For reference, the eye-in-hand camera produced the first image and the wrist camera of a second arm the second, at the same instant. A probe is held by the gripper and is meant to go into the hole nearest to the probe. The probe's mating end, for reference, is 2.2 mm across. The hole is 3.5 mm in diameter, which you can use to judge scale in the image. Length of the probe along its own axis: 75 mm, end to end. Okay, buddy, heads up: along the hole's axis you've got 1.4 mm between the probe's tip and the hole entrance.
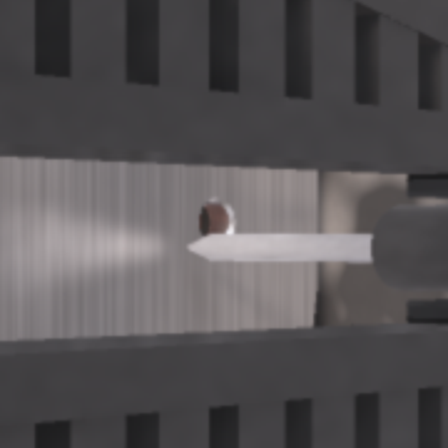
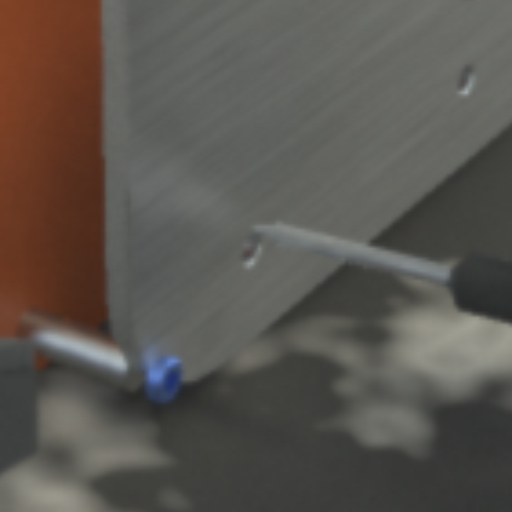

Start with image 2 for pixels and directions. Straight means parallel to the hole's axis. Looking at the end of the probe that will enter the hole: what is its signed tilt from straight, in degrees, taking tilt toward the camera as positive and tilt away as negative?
-3°
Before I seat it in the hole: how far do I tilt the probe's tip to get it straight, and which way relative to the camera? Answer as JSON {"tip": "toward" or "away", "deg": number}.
{"tip": "toward", "deg": 3}
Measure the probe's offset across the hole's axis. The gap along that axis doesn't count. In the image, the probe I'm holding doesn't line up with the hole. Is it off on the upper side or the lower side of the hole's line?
upper
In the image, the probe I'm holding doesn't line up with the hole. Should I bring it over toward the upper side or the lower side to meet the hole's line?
lower
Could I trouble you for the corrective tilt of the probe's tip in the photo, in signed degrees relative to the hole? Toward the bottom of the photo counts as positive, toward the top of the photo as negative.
-4°
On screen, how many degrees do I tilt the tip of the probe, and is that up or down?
4°, up
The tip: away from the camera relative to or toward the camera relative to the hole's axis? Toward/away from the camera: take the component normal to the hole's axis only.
Toward
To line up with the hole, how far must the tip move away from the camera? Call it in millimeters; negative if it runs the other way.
4
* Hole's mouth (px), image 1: (216, 222)
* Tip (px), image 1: (188, 247)
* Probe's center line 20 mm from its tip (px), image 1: (346, 247)
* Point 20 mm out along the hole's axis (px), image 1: (387, 220)
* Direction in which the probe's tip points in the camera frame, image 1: [-0.77, 0.00, 0.64]
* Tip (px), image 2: (252, 227)
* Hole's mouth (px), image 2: (252, 248)
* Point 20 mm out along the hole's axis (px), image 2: (411, 302)
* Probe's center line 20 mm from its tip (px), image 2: (414, 268)
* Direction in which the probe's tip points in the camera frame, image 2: [-0.78, -0.19, 0.59]
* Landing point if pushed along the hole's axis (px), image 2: (242, 223)
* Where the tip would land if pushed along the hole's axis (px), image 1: (178, 247)
